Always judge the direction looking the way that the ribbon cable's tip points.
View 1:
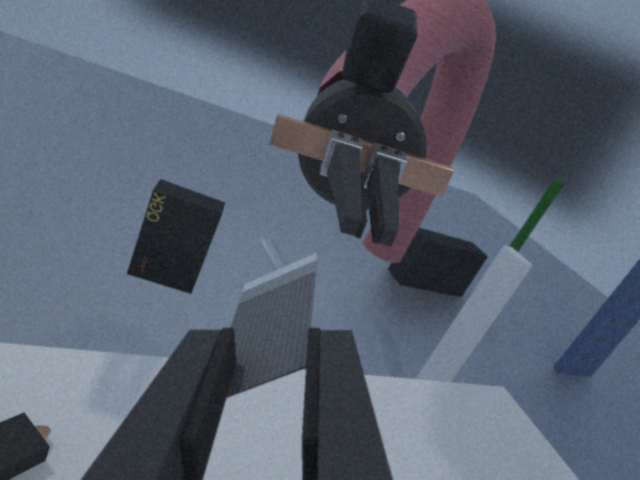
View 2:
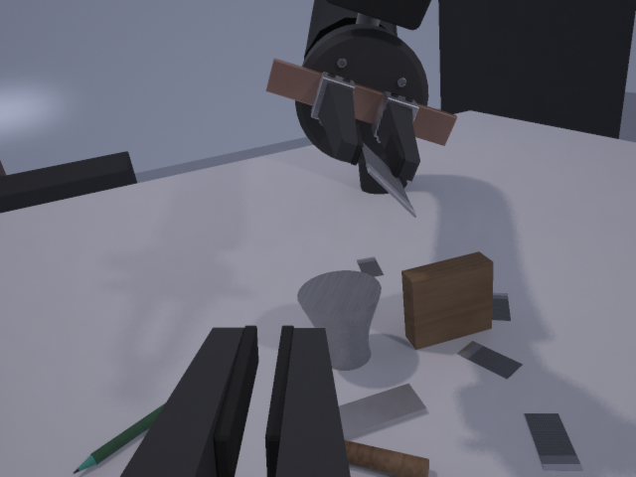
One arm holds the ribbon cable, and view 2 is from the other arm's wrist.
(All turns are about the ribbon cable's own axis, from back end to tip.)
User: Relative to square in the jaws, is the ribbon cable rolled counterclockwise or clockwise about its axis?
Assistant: counterclockwise
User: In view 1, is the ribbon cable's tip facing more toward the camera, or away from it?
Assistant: away
